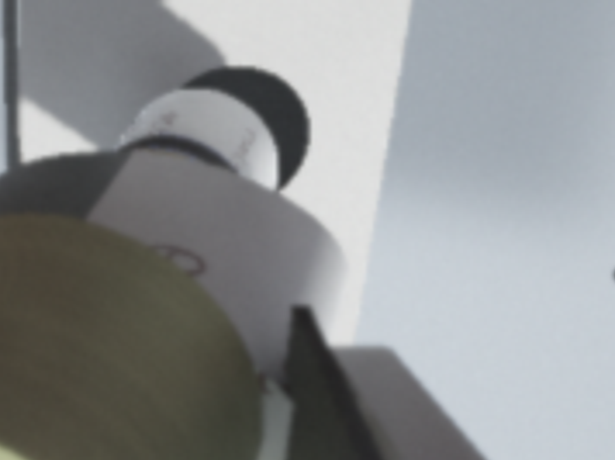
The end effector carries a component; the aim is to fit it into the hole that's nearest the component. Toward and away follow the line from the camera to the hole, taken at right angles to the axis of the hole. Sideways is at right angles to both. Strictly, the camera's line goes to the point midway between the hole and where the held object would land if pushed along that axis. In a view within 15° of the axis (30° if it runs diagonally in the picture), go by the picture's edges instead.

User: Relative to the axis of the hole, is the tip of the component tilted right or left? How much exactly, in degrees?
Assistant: 19° right
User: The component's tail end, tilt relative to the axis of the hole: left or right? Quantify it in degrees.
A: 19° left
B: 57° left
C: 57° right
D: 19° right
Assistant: A
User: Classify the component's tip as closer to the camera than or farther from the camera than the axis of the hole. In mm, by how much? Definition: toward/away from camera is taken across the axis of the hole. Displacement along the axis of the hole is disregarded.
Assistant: 2 mm closer
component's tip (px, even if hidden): [201, 160]
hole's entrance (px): [231, 141]
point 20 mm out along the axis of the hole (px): [258, 214]
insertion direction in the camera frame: [0.00, -0.54, 0.84]
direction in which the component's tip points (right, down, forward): [0.35, -0.52, 0.78]
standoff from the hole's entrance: 6 mm
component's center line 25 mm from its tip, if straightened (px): [231, 263]
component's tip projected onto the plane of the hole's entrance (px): [195, 139]
